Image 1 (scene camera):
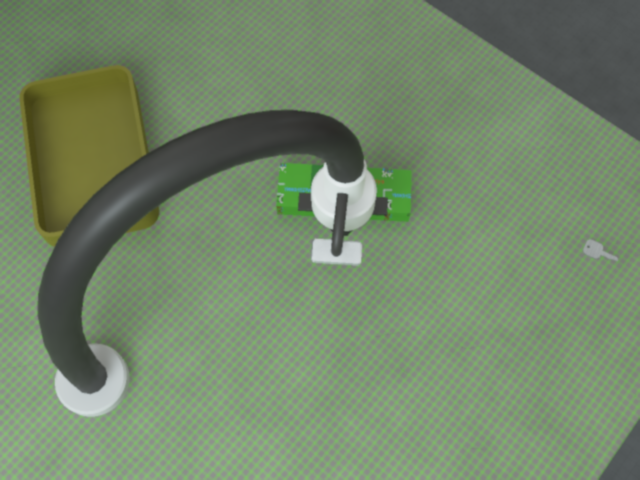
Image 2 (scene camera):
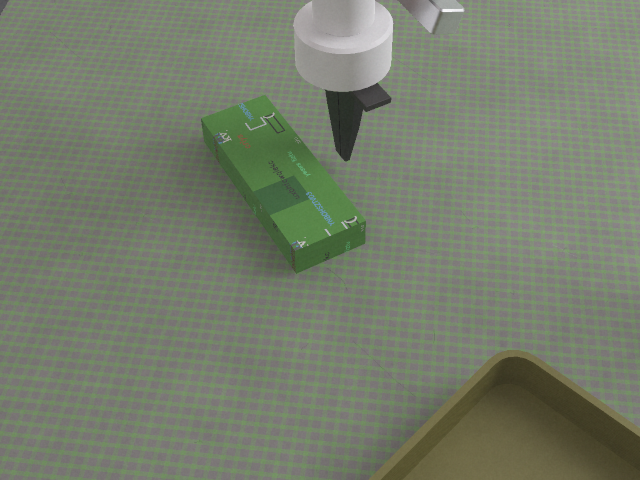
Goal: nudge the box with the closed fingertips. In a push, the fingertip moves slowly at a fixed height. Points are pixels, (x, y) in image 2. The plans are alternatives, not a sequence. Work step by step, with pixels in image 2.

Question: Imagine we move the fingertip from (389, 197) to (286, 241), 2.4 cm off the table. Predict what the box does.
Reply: Center of mass: (279, 178)
Looking along the push, its line passes 7.5 cm left of the center of mass.
Pushing on the left turns it clockwise.
Answer: It slides, and turns clockwise by about 30° (seen from above).

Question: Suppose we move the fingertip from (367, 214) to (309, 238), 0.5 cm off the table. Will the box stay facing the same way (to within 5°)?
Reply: Center of mass: (279, 178)
Looking along the push, its line passes 6.7 cm left of the center of mass.
Pushing on the left turns it clockwise.
Answer: No

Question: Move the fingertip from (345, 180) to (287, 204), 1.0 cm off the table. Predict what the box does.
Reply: Center of mass: (279, 178)
Looking along the push, its line passes 2.7 cm left of the center of mass.
Pushing on the left turns it clockwise.
Answer: It slides, and turns clockwise by about 20° (seen from above).
